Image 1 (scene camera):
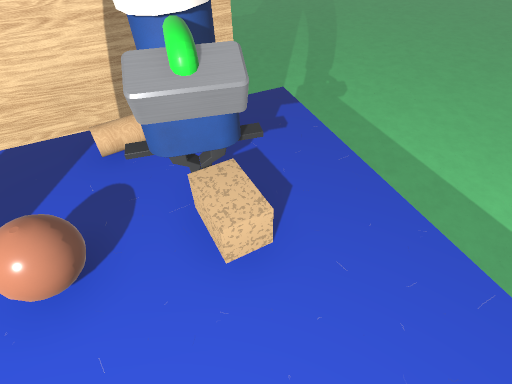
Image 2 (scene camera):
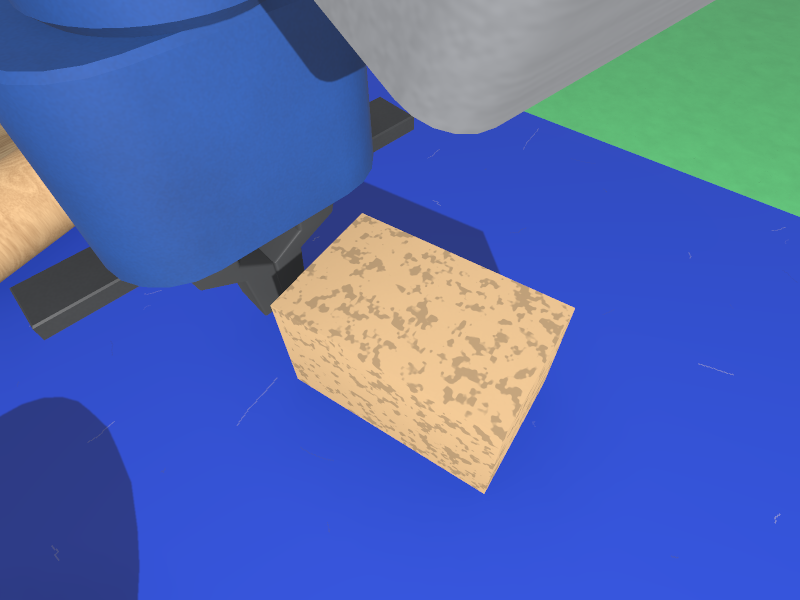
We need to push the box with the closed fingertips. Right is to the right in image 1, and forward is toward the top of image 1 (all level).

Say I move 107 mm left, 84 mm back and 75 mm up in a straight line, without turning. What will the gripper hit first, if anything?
Nothing
